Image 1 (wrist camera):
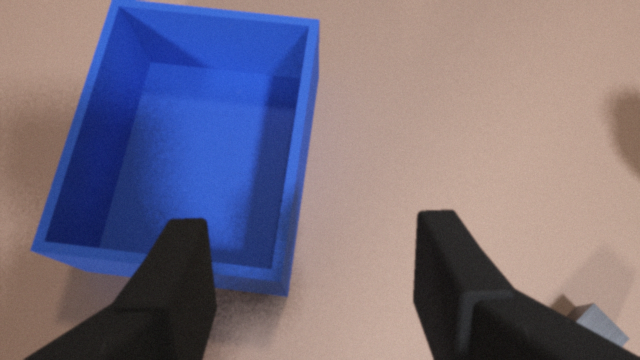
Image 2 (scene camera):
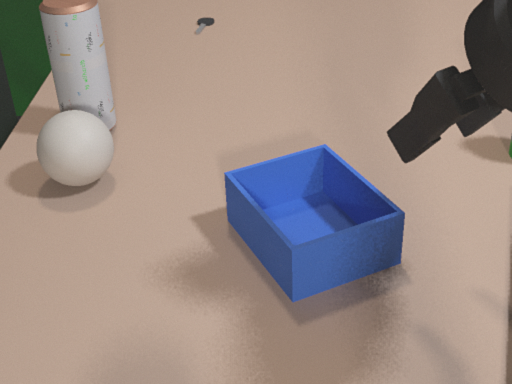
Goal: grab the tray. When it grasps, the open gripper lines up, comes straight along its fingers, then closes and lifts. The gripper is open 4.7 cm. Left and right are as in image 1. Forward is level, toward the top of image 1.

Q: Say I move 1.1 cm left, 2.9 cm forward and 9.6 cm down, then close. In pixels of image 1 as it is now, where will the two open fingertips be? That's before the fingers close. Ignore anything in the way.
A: (235, 238) and (343, 234)

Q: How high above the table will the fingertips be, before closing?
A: 1.4 cm

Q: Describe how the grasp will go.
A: A finger hits the tray on the way in.

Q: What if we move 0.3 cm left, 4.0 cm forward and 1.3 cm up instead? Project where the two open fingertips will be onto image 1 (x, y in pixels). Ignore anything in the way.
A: (201, 86) and (400, 81)

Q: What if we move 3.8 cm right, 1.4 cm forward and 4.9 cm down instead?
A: (358, 250) and (497, 245)

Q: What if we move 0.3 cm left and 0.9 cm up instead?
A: (191, 258) and (409, 250)

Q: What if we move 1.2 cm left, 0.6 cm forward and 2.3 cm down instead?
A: (189, 257) and (356, 251)
